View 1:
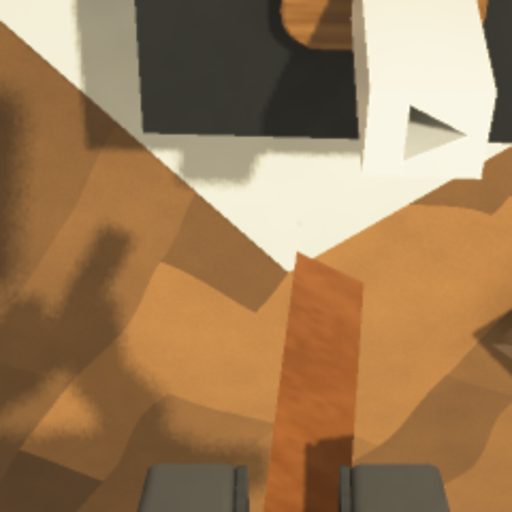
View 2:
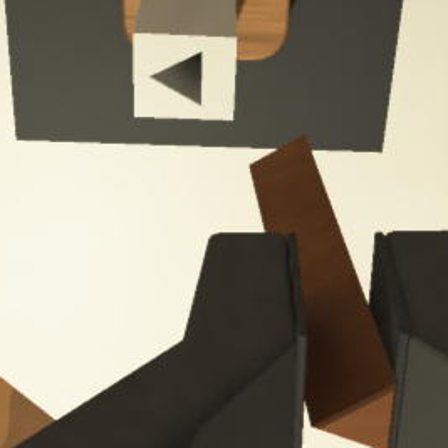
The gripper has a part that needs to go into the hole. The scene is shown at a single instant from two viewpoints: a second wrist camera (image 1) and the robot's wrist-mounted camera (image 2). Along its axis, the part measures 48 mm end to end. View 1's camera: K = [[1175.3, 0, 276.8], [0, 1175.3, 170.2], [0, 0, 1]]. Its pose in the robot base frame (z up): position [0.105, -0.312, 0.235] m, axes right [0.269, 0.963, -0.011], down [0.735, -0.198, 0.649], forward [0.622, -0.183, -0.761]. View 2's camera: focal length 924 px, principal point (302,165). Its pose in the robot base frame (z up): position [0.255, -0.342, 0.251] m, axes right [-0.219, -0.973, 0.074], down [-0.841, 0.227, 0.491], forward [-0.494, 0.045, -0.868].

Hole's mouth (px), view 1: (427,135)
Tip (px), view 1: (319,277)
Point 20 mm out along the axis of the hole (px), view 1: (442,244)
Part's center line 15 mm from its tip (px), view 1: (307,384)
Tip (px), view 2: (285,161)
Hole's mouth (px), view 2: (184,77)
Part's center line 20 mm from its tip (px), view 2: (311,246)
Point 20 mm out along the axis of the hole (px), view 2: (179,137)
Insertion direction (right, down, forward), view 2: [-0.07, -0.49, 0.87]
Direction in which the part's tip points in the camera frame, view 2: [-0.16, -0.49, 0.86]
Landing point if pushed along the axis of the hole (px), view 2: (275,81)
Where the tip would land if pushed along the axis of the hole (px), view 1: (315,131)
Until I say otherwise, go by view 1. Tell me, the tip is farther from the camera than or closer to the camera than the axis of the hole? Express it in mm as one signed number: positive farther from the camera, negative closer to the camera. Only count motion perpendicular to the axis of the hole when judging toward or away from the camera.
-2.0
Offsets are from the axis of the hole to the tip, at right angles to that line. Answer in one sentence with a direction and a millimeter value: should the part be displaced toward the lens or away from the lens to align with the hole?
It should be displaced 2.0 mm away from the lens.
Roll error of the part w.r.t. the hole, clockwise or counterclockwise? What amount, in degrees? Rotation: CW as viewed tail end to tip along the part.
2 deg counterclockwise
